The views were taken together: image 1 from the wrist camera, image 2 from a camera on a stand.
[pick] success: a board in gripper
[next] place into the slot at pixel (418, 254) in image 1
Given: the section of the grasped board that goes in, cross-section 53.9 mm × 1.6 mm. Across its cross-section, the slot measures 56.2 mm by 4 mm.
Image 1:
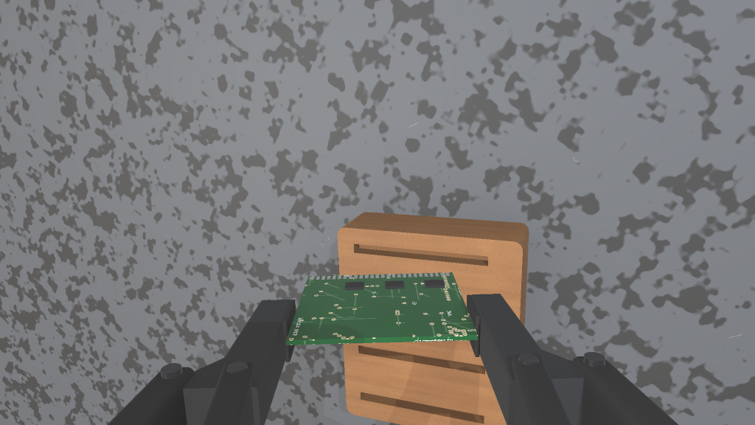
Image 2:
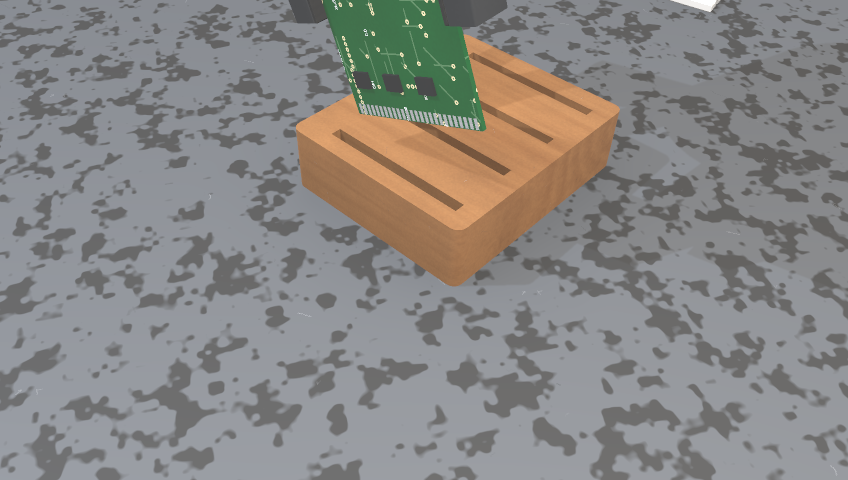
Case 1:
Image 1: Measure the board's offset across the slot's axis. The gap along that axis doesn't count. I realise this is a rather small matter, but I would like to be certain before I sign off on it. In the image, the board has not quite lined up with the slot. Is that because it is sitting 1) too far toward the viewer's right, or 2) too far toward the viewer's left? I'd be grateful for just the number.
2
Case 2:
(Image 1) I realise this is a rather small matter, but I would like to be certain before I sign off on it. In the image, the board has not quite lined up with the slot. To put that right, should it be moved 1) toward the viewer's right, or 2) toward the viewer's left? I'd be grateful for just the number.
1
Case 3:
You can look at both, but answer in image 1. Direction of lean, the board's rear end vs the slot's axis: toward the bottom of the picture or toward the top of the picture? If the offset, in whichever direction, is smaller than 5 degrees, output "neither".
neither
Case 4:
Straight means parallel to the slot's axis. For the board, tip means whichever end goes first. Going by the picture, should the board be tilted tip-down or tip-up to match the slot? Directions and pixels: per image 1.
tip-up
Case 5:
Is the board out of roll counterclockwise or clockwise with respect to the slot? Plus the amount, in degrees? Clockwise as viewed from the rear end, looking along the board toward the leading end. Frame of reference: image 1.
0 degrees
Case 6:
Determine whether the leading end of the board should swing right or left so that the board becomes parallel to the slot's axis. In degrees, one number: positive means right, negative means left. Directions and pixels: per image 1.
+21
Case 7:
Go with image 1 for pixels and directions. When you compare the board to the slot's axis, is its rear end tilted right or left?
right
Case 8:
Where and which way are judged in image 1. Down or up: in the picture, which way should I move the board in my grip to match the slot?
up
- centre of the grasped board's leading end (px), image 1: (380, 276)
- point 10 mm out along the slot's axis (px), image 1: (410, 263)
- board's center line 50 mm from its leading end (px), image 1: (382, 337)
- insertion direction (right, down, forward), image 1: [0.35, -0.26, 0.90]
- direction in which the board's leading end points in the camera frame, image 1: [0.00, -0.23, 0.97]
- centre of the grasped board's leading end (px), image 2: (418, 121)
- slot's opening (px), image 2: (394, 167)
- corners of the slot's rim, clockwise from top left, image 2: (331, 133), (340, 129), (464, 204), (455, 211)
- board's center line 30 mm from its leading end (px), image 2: (390, 25)
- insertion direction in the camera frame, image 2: [-0.03, 0.72, 0.70]
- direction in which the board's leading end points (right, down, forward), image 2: [0.26, 0.82, 0.51]
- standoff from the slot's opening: 21.8 mm
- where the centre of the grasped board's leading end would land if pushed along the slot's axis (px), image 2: (416, 176)
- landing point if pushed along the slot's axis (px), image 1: (398, 256)
